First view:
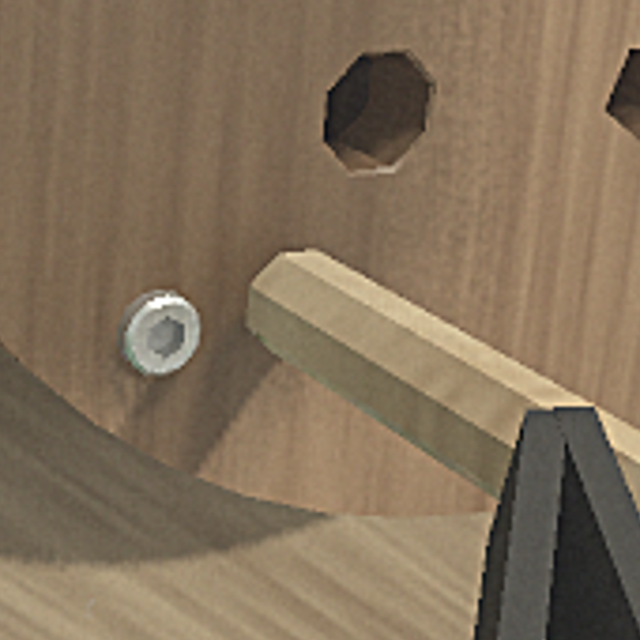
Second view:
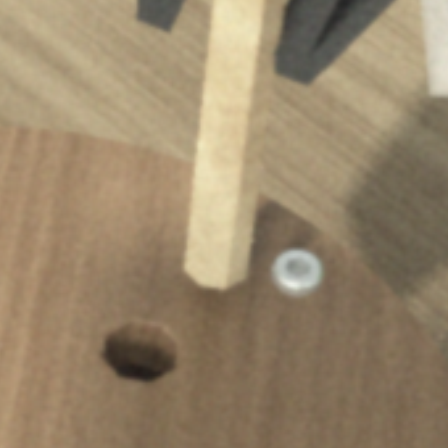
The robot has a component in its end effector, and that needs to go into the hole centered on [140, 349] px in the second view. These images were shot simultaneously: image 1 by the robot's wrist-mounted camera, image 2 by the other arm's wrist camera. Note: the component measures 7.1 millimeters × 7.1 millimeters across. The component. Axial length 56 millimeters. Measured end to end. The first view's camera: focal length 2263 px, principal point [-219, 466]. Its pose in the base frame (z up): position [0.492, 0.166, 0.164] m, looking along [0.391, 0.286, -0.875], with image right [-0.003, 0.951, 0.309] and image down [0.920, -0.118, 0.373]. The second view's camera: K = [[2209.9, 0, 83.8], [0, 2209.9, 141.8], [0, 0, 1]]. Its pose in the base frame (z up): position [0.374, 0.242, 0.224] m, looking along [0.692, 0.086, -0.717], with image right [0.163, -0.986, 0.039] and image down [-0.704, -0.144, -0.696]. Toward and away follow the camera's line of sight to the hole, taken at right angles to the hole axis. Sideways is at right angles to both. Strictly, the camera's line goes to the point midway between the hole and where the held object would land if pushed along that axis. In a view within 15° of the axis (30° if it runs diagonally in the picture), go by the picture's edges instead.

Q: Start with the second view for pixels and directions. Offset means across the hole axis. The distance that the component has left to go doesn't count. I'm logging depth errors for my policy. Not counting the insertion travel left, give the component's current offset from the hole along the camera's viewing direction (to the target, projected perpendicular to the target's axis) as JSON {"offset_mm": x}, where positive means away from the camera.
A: {"offset_mm": 11.9}
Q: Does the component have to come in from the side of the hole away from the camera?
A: Yes
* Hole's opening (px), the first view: [379, 113]
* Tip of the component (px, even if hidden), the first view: [289, 298]
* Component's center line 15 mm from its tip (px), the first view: [407, 370]
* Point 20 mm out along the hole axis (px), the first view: [553, 189]
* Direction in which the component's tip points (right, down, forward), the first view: [-0.31, -0.37, 0.88]
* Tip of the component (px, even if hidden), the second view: [216, 266]
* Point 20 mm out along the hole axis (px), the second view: [151, 231]
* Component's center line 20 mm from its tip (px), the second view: [231, 146]
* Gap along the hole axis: 2.0 mm
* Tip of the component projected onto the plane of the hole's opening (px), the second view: [214, 277]
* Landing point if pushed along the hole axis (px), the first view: [275, 290]
